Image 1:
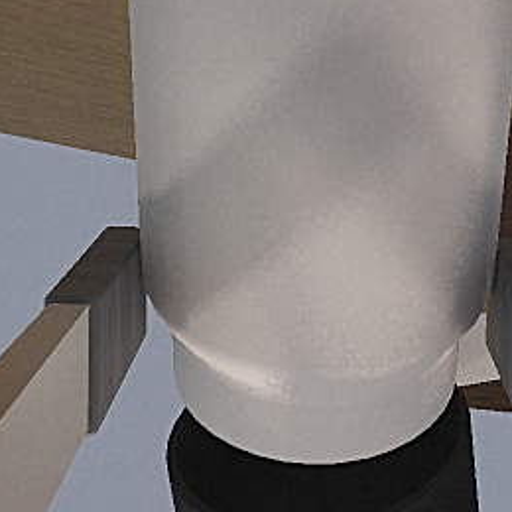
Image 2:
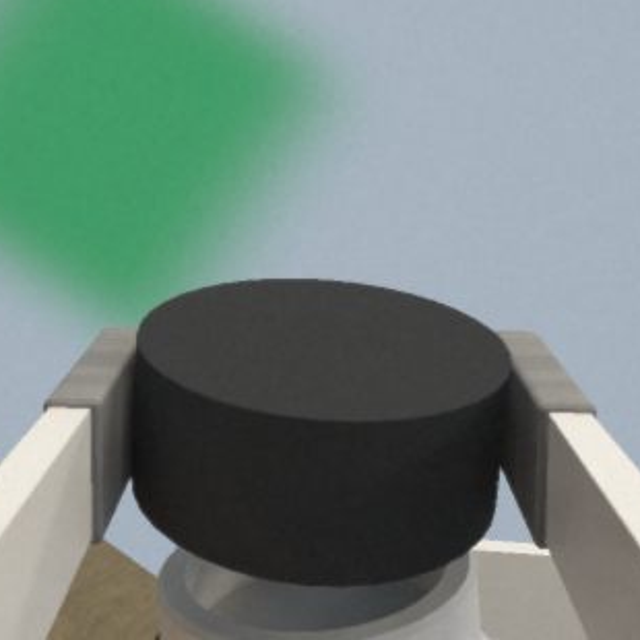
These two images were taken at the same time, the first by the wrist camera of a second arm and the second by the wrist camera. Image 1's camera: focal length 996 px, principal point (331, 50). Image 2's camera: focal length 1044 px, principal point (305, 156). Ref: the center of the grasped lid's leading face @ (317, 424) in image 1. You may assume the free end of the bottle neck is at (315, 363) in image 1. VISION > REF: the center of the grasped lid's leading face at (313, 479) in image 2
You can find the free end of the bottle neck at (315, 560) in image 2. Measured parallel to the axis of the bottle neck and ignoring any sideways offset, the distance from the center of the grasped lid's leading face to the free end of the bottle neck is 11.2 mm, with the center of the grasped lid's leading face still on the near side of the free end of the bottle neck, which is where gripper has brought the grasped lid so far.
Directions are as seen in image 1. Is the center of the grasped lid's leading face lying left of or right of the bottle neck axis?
Right
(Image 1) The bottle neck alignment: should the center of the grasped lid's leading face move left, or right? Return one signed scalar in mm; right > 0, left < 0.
-0.7
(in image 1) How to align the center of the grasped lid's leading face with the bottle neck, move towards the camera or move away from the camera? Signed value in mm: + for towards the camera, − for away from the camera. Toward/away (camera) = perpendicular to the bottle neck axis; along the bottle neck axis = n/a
-0.3
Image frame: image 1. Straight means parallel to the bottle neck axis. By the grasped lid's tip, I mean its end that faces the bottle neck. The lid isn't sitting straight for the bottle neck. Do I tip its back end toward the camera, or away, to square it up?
Away
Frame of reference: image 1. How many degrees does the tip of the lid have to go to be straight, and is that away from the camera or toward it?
6°, toward the camera
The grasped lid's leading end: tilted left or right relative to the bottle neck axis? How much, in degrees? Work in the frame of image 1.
8° left
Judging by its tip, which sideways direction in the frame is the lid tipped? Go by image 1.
Left
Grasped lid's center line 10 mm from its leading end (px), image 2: (318, 407)
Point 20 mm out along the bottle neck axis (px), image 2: (305, 412)
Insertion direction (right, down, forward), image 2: [0.07, 0.99, 0.09]
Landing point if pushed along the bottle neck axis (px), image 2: (319, 561)
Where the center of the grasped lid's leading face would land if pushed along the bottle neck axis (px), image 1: (319, 365)
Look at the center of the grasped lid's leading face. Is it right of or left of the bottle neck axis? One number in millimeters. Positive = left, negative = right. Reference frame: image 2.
-0.5
